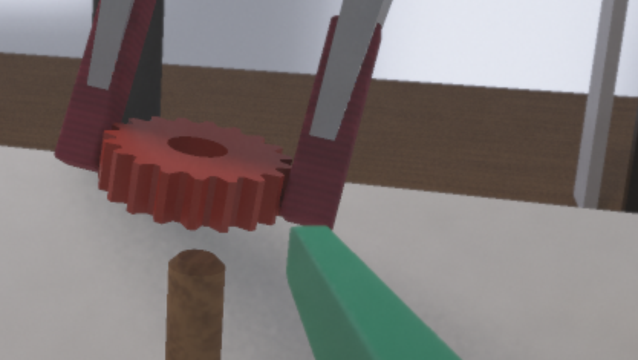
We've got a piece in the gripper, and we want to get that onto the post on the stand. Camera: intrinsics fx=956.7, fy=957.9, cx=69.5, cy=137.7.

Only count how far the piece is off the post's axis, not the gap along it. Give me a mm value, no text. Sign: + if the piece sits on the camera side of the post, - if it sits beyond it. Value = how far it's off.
2.6
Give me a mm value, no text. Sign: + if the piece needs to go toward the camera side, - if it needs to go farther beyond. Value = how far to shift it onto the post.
-2.6
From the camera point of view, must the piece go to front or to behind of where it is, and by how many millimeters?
To behind, 2.6 mm
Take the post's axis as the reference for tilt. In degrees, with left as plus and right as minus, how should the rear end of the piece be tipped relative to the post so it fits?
+7°
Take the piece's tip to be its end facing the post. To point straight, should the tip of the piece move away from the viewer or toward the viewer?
toward
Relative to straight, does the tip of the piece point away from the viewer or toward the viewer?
away
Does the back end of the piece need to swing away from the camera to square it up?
Yes
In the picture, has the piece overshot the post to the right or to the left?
It has overshot to the left.
